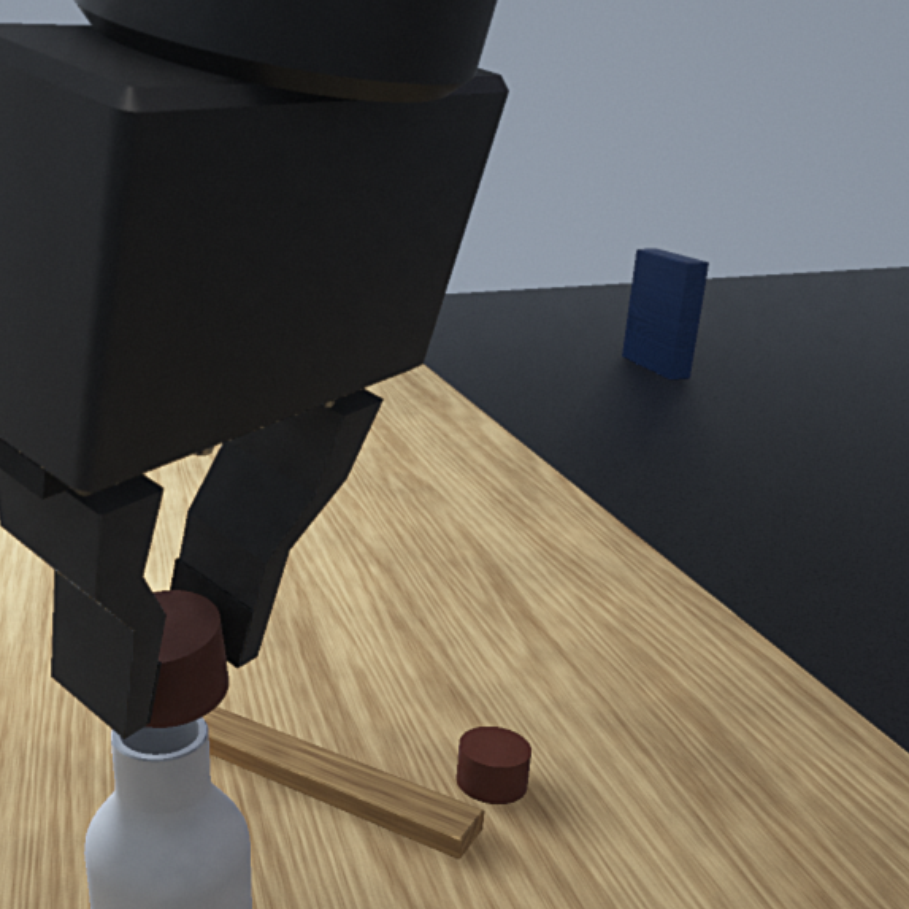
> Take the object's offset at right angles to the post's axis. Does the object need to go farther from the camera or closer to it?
Farther from the camera, by 3.0 mm.

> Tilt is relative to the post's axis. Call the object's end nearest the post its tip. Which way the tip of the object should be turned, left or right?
It should be turned to the left.

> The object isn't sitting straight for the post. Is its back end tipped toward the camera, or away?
Toward

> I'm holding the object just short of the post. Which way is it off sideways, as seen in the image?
Right.

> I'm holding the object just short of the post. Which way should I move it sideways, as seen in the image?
Left.
